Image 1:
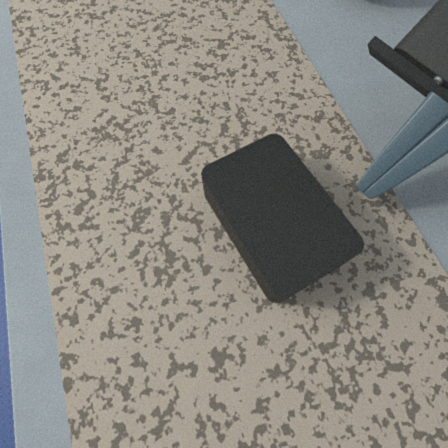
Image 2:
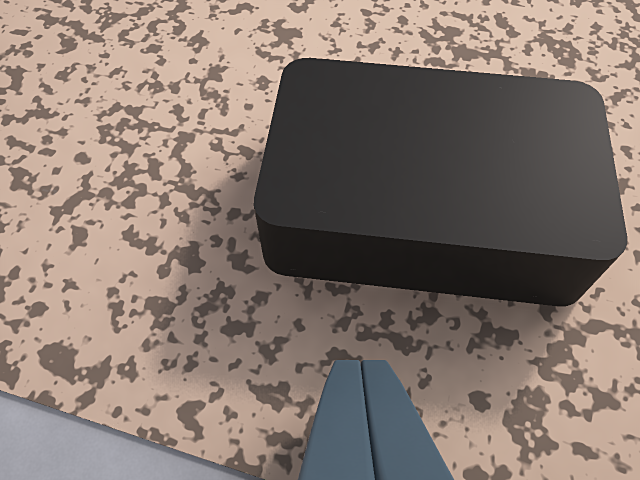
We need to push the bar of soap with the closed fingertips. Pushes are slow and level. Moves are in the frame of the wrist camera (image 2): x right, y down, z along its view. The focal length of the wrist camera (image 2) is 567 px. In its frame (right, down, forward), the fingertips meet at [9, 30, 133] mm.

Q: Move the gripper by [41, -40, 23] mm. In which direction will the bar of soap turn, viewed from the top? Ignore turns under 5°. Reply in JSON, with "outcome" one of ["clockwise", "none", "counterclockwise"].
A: {"outcome": "counterclockwise"}
